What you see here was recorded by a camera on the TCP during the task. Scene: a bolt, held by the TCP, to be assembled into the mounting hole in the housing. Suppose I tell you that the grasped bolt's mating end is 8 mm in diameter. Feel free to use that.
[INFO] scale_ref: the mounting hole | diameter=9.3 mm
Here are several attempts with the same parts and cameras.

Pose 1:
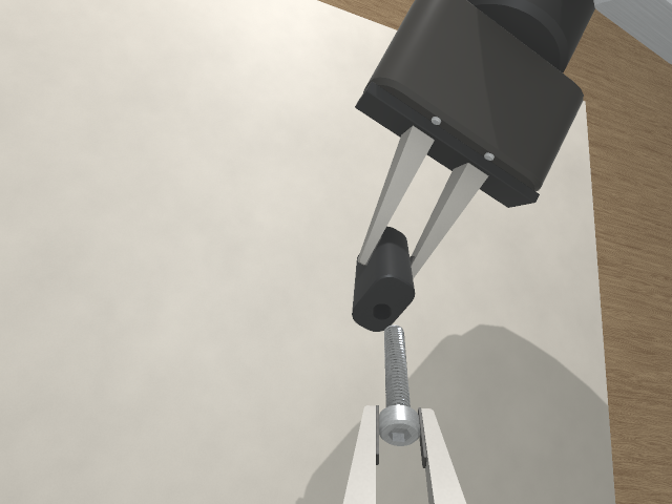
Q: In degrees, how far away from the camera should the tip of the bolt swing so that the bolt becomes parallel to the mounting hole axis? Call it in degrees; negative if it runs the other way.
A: 2

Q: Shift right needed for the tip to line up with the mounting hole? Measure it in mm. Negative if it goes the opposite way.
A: -5

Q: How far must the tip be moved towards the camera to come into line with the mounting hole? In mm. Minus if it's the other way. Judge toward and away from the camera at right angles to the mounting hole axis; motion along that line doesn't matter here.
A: -10

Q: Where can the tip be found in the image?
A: (394, 331)

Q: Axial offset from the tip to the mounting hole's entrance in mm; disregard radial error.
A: 27 mm

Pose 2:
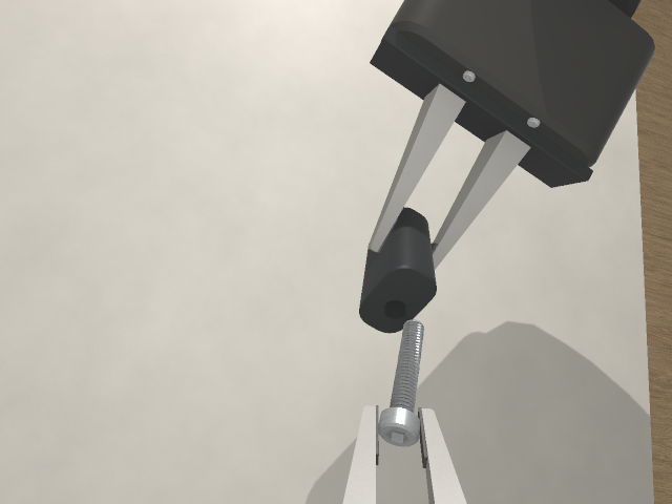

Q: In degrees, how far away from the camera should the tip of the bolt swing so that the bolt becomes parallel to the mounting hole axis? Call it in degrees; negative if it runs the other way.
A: 6

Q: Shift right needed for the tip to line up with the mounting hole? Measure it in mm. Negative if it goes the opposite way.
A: -7

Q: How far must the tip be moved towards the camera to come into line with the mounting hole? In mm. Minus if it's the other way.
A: 7

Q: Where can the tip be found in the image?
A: (414, 326)

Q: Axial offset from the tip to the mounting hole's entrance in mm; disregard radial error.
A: 2 mm

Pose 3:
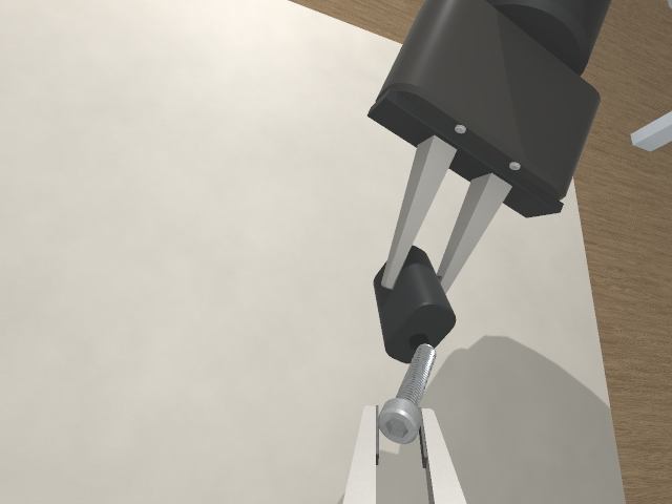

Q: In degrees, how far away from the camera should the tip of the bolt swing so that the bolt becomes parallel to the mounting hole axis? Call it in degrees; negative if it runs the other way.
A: -18

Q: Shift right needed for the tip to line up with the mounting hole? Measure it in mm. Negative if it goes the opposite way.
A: -2

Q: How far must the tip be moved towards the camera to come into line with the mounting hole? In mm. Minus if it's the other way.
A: -2

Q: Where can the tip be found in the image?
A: (426, 352)

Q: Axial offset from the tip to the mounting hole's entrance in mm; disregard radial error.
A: 9 mm

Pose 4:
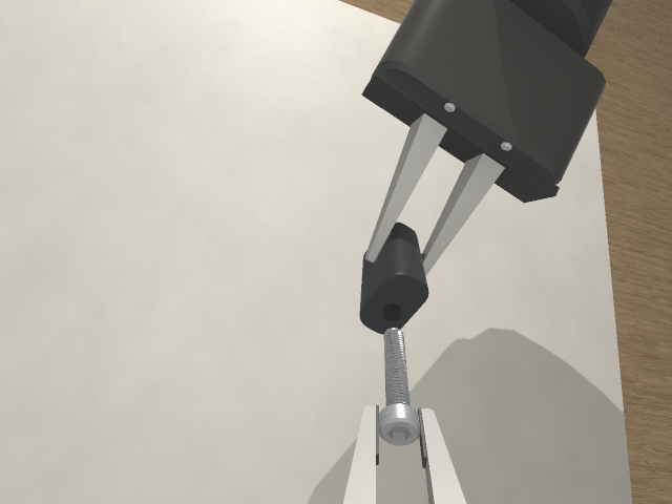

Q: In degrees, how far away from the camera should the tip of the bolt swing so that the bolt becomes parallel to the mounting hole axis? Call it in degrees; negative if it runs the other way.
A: 0

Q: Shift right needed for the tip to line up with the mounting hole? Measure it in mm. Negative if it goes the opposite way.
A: 0

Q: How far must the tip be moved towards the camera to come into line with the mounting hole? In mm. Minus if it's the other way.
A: 0

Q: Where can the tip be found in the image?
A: (393, 335)

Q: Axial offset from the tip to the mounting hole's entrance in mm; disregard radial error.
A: 15 mm

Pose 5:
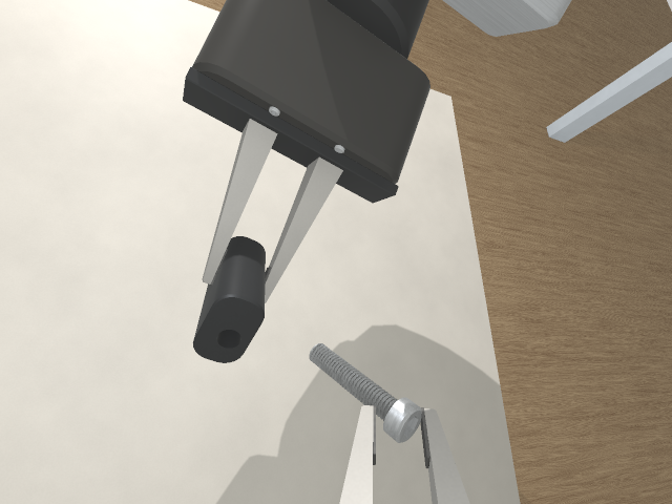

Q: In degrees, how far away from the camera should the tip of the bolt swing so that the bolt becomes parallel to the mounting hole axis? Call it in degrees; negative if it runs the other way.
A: -3

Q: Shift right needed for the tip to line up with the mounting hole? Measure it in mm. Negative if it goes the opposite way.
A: -33

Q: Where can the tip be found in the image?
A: (316, 351)

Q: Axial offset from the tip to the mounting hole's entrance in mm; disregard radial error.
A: 12 mm
